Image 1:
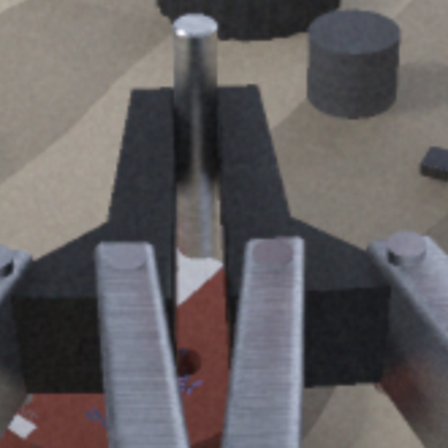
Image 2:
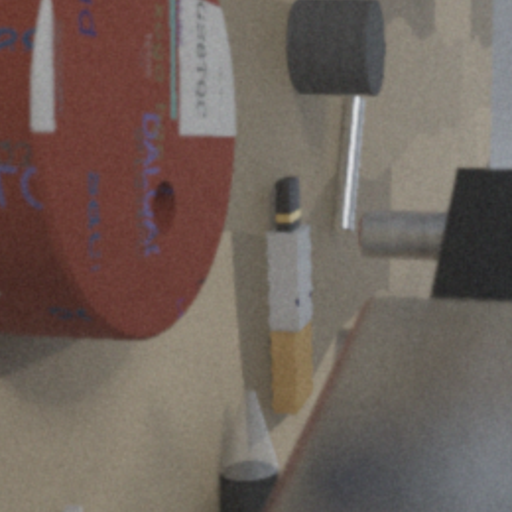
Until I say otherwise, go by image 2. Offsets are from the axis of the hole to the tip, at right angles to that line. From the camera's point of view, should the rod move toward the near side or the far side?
Toward the near side.

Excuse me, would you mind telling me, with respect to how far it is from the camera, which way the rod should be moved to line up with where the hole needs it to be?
Nearer the camera

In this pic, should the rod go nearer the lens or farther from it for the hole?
Nearer

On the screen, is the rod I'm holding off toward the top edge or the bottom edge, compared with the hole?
bottom

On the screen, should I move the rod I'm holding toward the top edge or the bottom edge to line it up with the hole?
top
